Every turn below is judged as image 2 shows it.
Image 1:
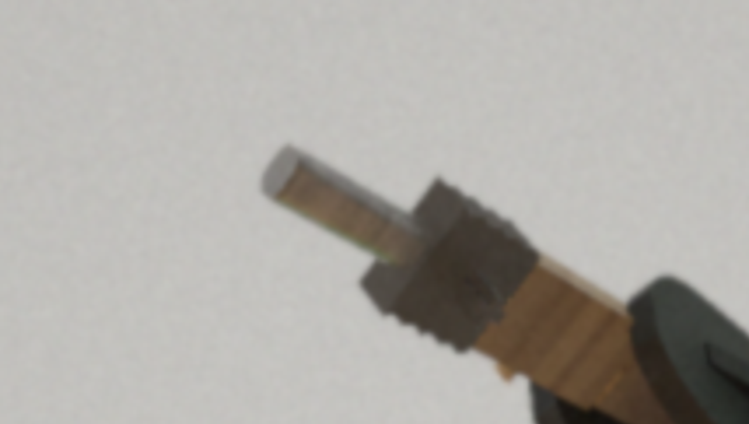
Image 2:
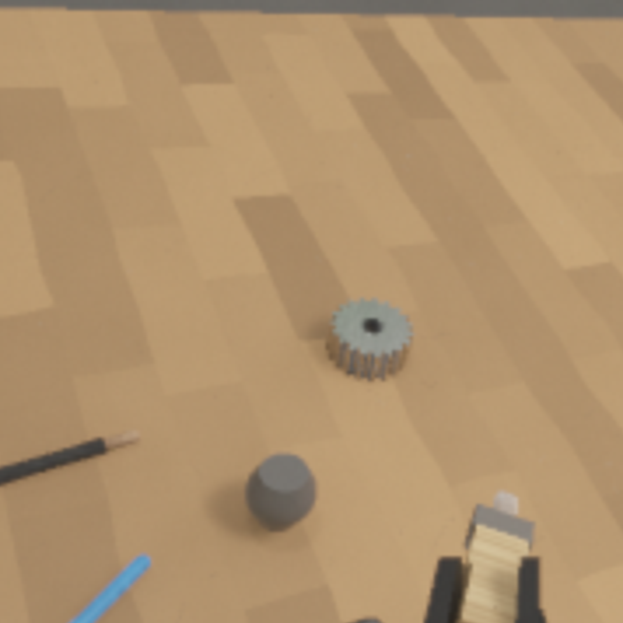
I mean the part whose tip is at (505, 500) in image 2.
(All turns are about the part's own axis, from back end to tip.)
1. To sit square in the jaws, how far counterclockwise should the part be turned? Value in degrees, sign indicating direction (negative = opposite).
20
